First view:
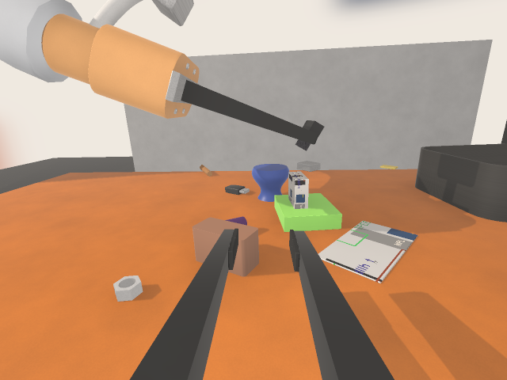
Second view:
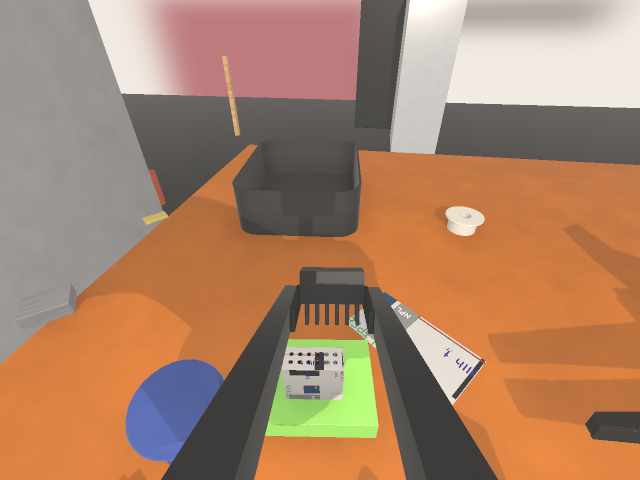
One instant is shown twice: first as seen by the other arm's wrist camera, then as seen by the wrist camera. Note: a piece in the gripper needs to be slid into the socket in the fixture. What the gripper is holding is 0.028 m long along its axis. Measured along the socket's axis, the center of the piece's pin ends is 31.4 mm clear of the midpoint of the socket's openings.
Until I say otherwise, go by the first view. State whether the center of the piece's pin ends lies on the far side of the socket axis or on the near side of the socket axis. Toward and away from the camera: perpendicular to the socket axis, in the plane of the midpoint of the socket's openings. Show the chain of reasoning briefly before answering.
The first view: leading end at [300, 147], socket at [298, 175]
The second view: leading end at [332, 322], socket at [313, 357]
Let g be the gap along the axis, d the offset away from the first view's camera, and s the offset to the right in the first view
s ≈ 1.9 mm
In the first view it looks 28.0 mm out along the axis: 0.97 g + 0.24 d = 28.0
In the second view it looks 10.3 mm across the axis (right is positive): -0.95 d + 0.3 s = 10.3
Solving: g = 31.4 mm, d = -10.2 mm
Final answer: Near side
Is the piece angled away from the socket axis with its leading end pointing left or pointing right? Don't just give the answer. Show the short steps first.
Leading end at [300, 147]
20 mm back along its center line: [311, 130]
If it were straight, that would be at [300, 127]
The difference has a component of 10.2 px right
At about 1.02 px/mm, that's 10.2 / 1.02 = 10.0 mm
Its tail end leans asin(10.0 / 20) = 30° that way, so its leading end points left
Final answer: Left
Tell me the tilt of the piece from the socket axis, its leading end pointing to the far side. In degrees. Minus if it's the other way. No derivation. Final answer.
-8
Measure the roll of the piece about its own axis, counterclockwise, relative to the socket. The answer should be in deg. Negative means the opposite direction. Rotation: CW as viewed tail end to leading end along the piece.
-1
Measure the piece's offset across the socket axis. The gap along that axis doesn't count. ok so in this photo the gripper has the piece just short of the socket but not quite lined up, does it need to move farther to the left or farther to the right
farther to the left
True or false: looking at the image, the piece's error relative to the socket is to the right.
True
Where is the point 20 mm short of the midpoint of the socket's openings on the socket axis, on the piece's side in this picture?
[298, 157]
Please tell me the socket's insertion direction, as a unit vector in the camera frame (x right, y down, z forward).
[0.03, 0.96, 0.29]
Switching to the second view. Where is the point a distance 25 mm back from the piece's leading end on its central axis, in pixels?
[331, 274]
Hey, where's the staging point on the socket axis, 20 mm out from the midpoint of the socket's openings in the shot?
[312, 335]
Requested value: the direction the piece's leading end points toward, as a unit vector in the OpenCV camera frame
[0.00, 1.00, 0.08]
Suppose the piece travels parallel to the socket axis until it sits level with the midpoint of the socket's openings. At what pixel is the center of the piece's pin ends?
[331, 358]
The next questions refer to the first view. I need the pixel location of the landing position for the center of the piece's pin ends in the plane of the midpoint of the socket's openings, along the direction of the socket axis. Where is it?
[299, 177]
